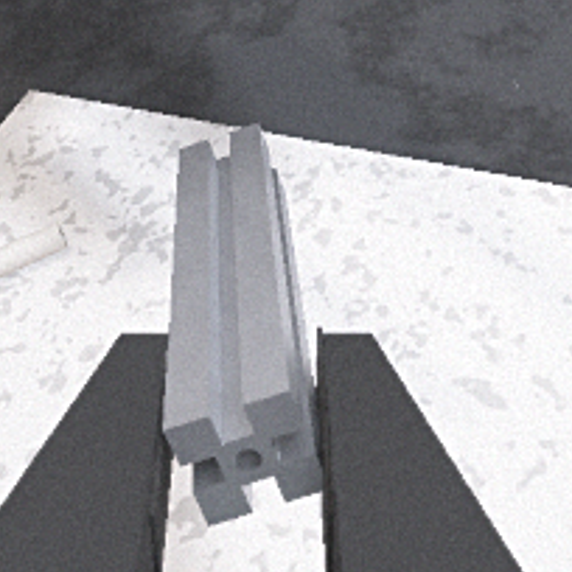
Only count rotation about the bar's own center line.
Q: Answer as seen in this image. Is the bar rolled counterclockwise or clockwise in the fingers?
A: counterclockwise
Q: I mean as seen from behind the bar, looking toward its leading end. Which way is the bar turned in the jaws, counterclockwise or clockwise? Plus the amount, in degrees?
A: counterclockwise, 18.9°
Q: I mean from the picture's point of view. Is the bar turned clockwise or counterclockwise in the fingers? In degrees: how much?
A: counterclockwise, 18.9°
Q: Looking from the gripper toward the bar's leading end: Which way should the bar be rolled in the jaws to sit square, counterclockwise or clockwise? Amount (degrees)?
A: clockwise, 18.9°
